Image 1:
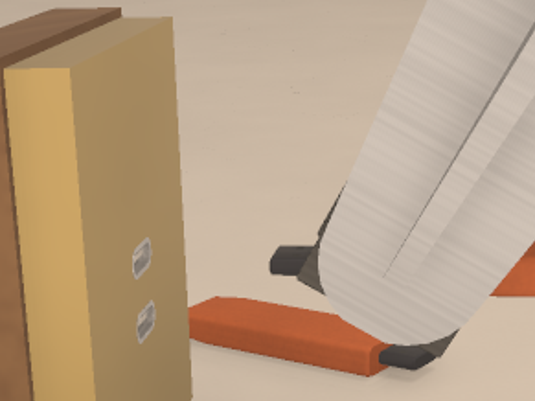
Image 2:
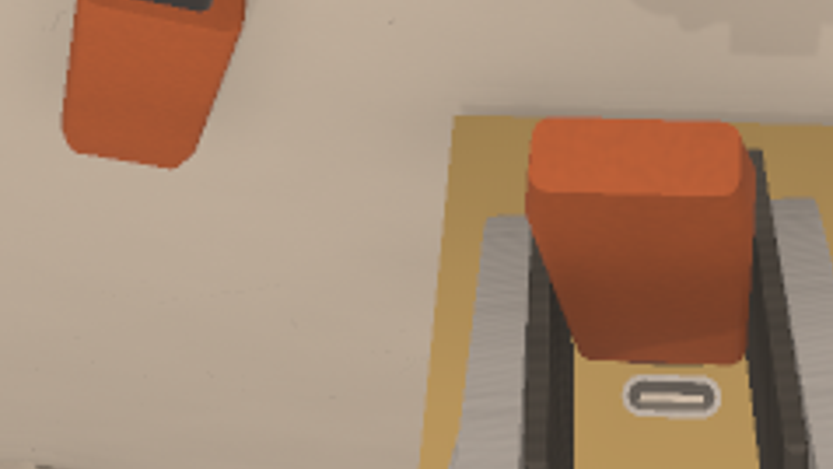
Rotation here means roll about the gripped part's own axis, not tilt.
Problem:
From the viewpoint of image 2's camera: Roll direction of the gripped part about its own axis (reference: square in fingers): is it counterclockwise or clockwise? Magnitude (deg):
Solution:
clockwise, 6°
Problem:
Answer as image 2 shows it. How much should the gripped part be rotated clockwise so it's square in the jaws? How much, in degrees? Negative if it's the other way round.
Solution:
-6
